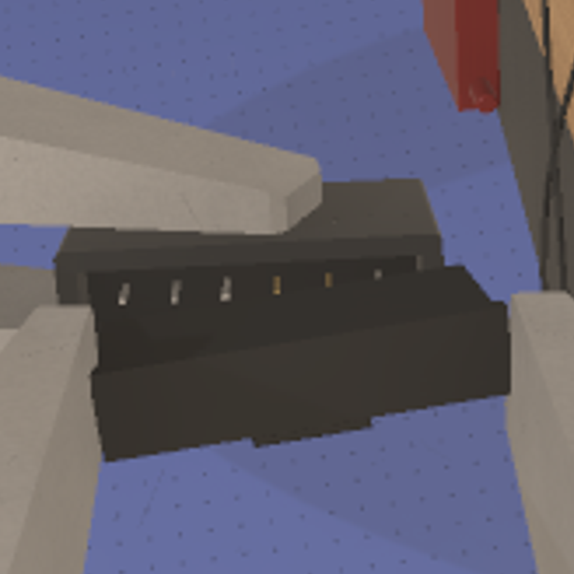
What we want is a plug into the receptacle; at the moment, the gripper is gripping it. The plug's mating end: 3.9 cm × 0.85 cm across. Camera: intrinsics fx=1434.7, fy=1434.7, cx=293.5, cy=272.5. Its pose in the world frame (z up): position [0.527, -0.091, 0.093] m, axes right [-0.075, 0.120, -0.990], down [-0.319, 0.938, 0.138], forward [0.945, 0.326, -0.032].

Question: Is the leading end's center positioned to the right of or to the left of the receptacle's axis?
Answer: right
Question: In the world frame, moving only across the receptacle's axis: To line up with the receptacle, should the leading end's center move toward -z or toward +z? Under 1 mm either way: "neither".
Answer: +z
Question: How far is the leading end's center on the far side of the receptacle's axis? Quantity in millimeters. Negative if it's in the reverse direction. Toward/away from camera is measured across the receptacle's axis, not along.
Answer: -0.6
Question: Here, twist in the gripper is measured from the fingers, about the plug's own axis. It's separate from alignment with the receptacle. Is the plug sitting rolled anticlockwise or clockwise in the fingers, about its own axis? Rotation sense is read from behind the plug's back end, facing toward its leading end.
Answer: anticlockwise
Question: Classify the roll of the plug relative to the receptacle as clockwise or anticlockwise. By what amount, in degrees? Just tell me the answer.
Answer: anticlockwise, 5°
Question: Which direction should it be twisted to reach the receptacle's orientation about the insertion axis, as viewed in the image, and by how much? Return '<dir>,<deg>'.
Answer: clockwise,5
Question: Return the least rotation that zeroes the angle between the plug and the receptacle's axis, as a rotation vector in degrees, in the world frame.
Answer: [0, 6, -3]
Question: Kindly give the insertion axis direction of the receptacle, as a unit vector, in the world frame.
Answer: [1.00, 0.00, -0.07]
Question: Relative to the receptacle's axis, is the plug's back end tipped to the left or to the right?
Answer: right
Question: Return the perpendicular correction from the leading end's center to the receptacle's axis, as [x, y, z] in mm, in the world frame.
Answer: [0.3, 0.0, 4.3]
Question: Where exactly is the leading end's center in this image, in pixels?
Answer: (288, 329)
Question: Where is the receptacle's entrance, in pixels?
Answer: (251, 300)
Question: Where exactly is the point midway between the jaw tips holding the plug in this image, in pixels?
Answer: (302, 360)
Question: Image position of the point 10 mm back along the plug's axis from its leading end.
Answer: (297, 359)
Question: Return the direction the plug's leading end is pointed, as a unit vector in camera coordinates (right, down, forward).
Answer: [-0.10, -0.26, 0.96]
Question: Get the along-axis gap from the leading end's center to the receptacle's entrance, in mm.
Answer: 10.6 mm
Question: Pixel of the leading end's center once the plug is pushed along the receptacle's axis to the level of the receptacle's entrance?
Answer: (288, 296)
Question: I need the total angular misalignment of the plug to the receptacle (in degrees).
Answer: 6°
